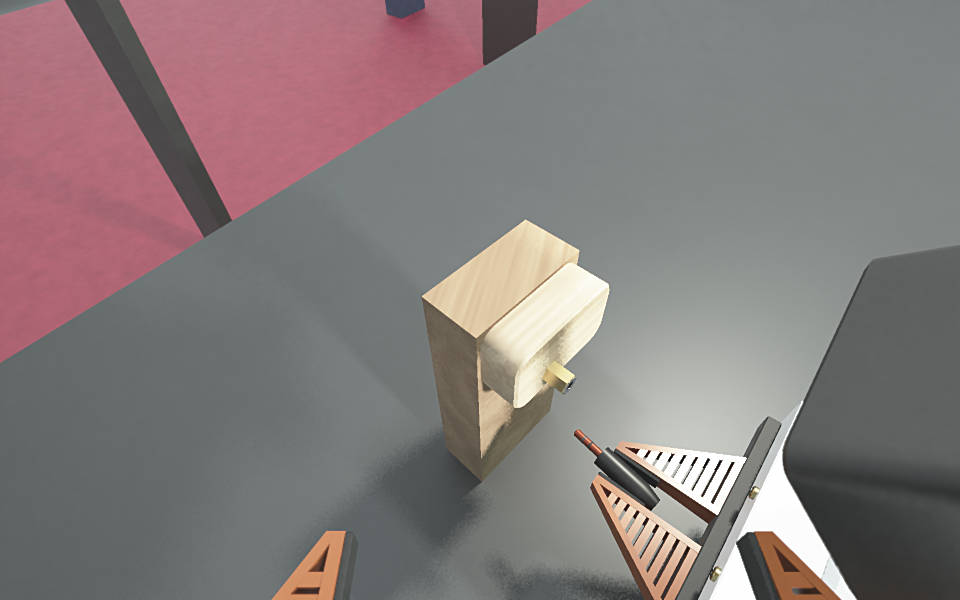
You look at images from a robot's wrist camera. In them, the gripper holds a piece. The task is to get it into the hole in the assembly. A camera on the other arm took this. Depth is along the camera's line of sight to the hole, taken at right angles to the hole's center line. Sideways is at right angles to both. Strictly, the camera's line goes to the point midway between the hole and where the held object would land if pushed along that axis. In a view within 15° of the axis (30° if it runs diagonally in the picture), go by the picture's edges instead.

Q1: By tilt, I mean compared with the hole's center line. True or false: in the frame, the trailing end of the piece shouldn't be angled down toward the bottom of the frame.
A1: True
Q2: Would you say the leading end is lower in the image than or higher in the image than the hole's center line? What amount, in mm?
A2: 13 mm lower
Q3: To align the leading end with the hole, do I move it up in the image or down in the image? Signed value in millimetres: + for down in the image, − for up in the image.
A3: -13
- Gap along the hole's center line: 6 mm
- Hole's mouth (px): (569, 385)
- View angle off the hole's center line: 76°
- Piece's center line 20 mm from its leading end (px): (612, 466)
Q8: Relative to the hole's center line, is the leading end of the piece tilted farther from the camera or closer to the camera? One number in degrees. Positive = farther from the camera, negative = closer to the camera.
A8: 3
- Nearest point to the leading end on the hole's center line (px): (583, 395)
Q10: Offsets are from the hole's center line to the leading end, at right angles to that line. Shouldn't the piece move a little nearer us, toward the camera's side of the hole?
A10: Yes
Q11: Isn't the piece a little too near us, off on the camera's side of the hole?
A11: No
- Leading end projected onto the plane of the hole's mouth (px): (563, 422)
